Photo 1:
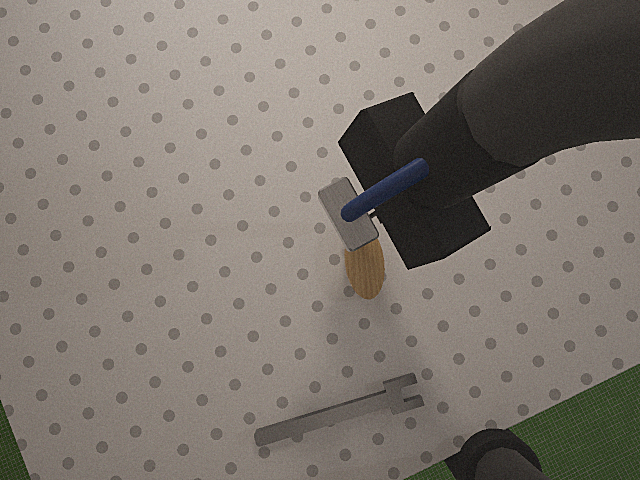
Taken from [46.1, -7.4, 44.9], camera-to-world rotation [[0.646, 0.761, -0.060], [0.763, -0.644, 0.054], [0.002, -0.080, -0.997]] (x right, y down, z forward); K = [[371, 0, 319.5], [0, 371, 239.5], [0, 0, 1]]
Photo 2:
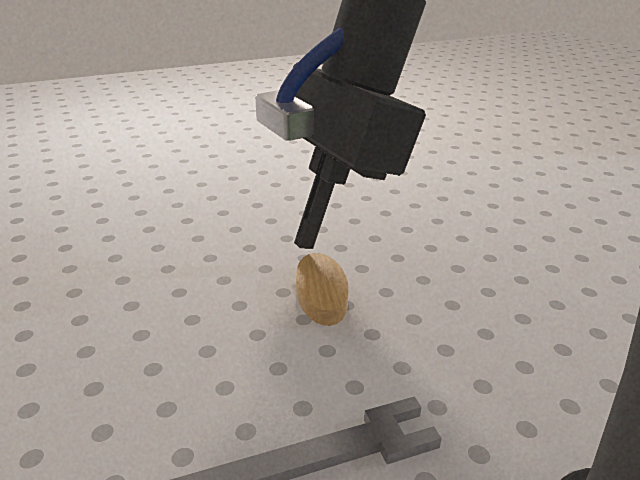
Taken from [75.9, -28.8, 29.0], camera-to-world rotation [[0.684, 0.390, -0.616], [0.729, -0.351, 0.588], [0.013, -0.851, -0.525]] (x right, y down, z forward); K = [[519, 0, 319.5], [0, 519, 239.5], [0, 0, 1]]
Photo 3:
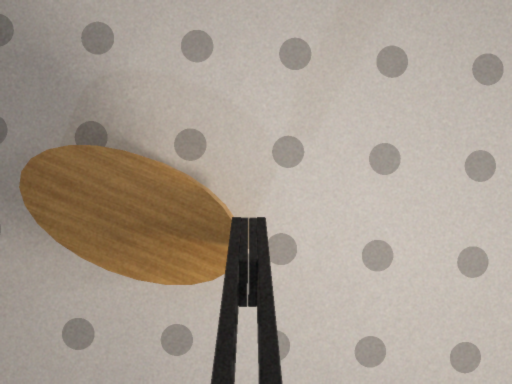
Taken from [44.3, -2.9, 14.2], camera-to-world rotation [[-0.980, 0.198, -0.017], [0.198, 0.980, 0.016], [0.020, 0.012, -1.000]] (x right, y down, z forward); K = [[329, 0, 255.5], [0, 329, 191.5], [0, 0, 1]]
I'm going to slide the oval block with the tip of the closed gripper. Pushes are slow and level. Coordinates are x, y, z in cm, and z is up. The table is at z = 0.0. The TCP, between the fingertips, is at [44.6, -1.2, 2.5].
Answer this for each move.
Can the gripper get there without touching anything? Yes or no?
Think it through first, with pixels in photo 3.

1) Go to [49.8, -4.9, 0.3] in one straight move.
Path of the gripper's tip: [248, 237] to [111, 166]
Height above the table: 2.5 cm to 0.3 cm
After 1.9 cm, a finger hits the oval block at [196, 233].
Answer: No
